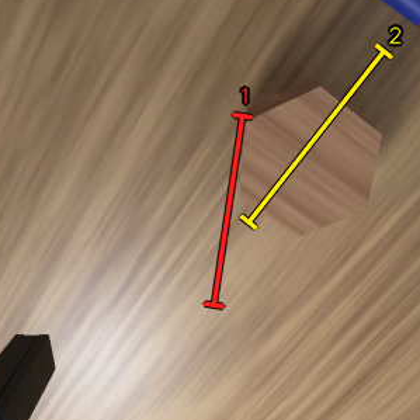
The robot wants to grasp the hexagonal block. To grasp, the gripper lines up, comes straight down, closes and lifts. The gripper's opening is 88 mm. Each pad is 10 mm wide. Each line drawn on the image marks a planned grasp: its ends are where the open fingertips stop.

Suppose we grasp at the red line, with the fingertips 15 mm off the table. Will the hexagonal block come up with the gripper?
No.
